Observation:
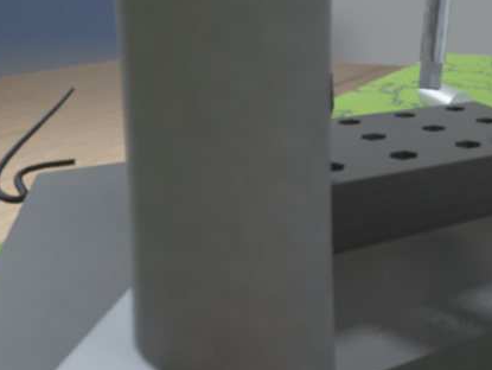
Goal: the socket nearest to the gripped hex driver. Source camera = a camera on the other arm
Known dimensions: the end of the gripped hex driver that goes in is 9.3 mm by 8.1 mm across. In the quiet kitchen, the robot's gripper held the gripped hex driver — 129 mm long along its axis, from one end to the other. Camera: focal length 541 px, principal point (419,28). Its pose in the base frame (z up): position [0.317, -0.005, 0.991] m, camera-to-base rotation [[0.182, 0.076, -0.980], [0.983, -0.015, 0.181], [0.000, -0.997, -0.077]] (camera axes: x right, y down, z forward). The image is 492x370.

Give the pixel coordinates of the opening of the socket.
(433,128)
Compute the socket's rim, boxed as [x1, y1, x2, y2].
[421, 125, 445, 131]
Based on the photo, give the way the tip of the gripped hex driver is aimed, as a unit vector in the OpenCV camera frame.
[-0.10, 0.99, -0.04]
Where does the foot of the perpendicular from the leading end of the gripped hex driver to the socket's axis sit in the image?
(433,88)
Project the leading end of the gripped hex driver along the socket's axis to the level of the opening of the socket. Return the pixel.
(429,129)
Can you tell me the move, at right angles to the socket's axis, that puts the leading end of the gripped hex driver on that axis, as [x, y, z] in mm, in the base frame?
[-0.6, 1.7, 0.0]
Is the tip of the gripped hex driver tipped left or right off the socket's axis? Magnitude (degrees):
6° left
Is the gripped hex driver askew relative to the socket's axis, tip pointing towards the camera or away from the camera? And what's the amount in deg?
7° towards
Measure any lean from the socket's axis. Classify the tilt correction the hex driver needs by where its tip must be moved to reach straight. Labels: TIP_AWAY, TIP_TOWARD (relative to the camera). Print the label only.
TIP_AWAY
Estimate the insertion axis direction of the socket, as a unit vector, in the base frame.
[0.00, 0.00, -1.00]
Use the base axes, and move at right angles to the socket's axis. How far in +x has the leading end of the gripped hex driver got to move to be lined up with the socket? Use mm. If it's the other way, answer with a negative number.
-0.6
